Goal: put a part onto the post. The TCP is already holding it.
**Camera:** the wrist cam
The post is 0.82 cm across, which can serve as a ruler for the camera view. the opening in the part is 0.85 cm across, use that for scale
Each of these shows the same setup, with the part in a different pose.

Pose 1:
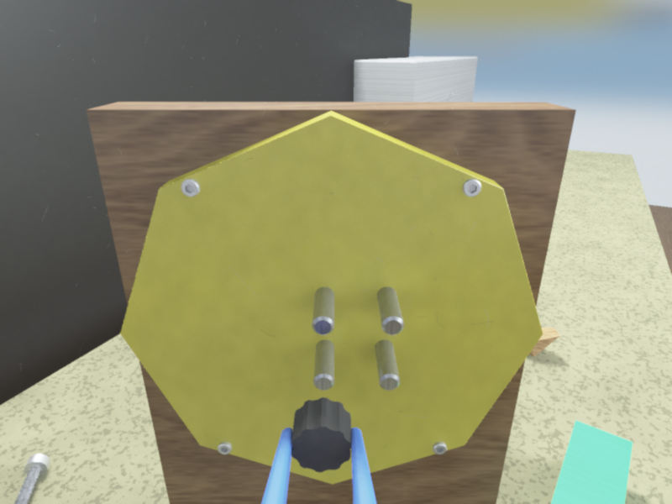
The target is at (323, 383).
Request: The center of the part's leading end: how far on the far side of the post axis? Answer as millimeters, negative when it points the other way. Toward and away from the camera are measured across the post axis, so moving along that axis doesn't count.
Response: 0
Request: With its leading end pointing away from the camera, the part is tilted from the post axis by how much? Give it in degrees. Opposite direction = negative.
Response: 0.0
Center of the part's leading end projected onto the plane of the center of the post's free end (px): (323, 383)
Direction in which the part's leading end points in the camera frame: [0.00, -0.40, 0.91]
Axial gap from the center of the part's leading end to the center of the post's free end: 19 mm

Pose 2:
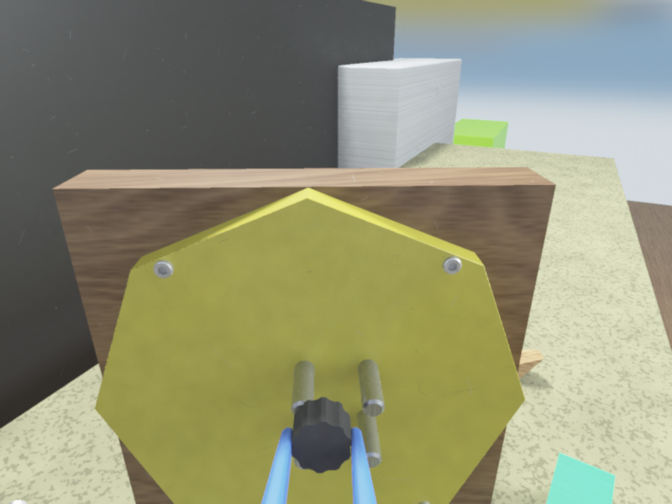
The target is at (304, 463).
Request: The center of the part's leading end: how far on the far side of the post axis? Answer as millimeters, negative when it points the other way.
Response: -25
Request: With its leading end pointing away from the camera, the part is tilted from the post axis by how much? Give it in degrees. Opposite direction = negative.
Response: 7.5
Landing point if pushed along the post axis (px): (321, 413)
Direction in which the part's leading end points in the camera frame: [-0.02, -0.29, 0.96]
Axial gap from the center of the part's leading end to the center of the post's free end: 4 mm

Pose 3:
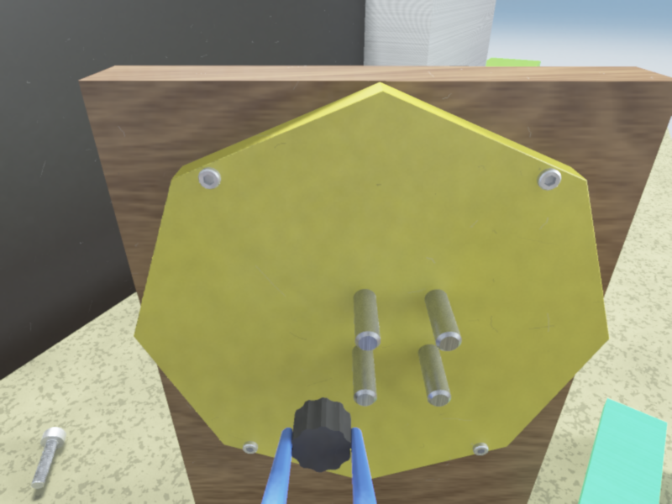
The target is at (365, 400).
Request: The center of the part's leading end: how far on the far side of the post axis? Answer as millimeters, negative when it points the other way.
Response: 8
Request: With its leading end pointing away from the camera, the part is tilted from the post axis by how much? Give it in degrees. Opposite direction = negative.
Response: 7.1
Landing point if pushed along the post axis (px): (322, 415)
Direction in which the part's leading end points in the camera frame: [0.00, -0.40, 0.91]
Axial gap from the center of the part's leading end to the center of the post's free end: 2 mm

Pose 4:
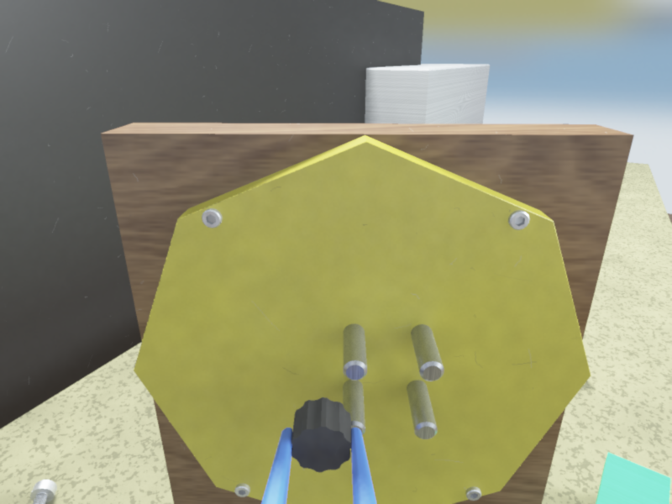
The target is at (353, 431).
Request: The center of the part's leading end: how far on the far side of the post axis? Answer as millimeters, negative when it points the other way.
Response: -6
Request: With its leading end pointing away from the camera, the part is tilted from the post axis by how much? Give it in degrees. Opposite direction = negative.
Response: -0.6
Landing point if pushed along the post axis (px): (322, 419)
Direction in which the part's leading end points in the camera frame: [0.00, -0.40, 0.91]
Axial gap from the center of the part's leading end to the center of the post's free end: 0 mm

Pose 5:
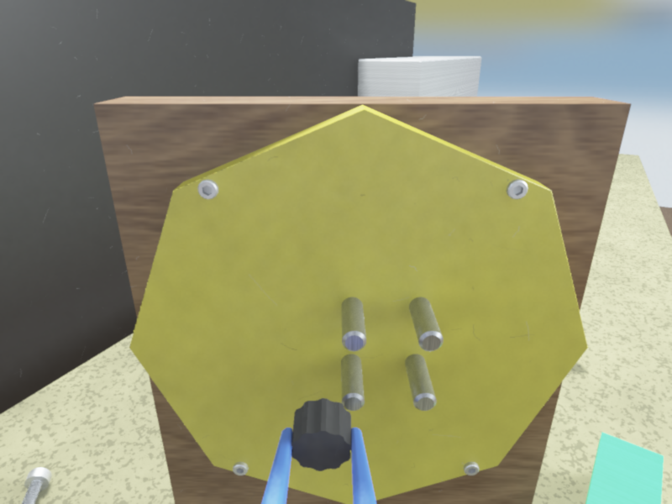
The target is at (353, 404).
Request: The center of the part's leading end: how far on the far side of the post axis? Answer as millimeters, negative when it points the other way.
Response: 3
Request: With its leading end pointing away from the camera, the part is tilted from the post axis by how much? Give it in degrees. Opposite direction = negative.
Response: -6.0
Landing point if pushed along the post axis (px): (322, 410)
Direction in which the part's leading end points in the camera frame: [0.00, -0.50, 0.87]
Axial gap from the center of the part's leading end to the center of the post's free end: 4 mm

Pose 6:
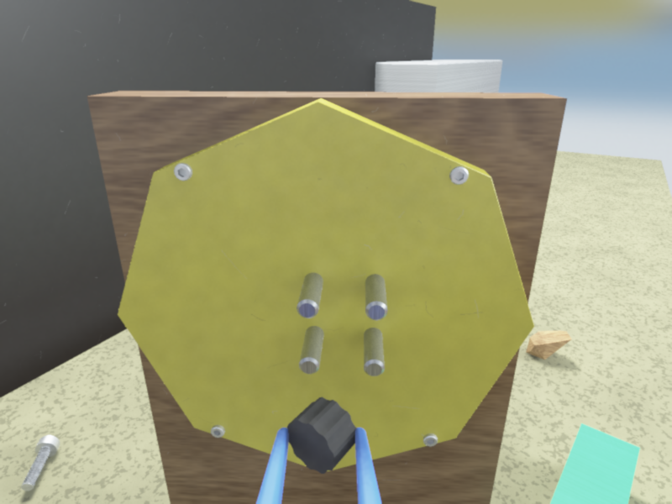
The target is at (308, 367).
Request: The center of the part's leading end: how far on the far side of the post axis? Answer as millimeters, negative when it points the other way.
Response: 3
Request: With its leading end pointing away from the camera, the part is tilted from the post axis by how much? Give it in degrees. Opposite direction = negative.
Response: -4.5
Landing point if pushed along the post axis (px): (336, 377)
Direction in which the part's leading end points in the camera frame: [0.58, -0.33, 0.74]
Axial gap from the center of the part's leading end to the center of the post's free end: 24 mm

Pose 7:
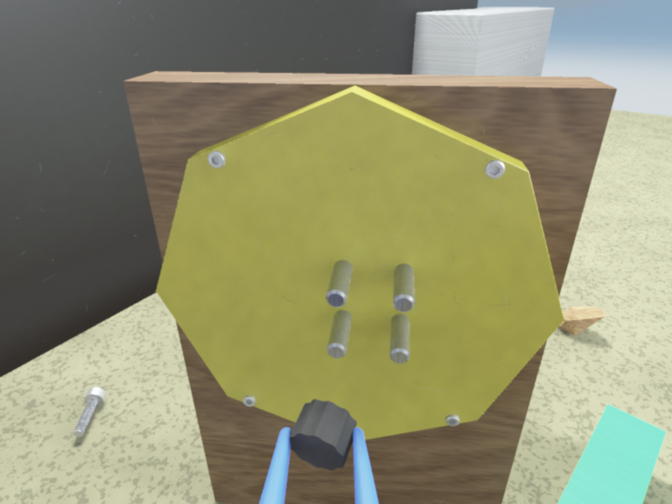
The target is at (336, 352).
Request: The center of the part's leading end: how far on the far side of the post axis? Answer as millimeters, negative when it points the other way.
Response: 1
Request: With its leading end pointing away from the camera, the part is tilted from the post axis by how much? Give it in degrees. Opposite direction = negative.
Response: -10.7
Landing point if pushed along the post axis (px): (340, 355)
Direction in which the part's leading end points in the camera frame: [0.34, -0.59, 0.74]
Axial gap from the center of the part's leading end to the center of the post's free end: 32 mm

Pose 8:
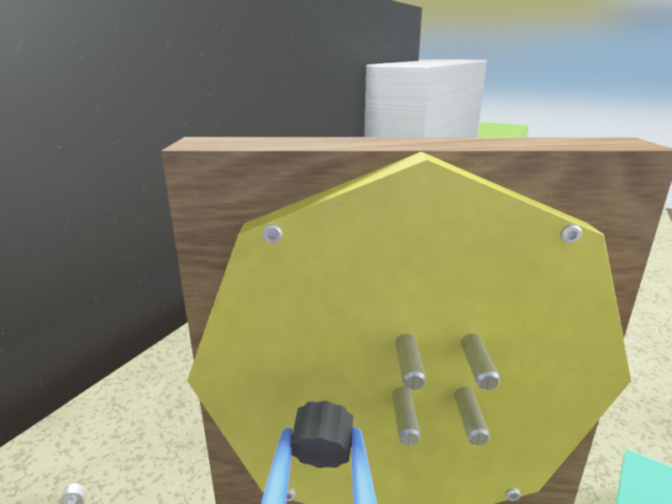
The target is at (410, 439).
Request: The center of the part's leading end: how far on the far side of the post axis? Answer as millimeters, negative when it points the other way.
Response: -17
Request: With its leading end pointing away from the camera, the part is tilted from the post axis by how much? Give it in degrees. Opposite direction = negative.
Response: -14.9
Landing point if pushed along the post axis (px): (325, 410)
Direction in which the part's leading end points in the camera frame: [0.11, -0.63, 0.77]
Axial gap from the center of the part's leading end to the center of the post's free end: 3 mm
